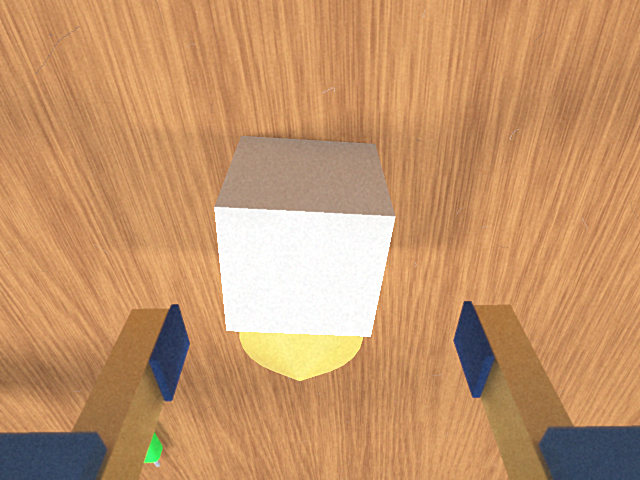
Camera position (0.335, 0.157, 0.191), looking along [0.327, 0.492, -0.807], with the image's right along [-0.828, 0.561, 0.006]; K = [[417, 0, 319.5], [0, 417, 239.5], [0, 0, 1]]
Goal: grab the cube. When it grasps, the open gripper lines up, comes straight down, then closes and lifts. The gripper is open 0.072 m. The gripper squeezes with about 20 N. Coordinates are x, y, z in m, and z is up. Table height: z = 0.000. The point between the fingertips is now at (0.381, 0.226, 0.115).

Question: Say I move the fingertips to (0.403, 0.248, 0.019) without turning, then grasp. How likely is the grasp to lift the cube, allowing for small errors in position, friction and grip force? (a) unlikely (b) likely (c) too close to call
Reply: b
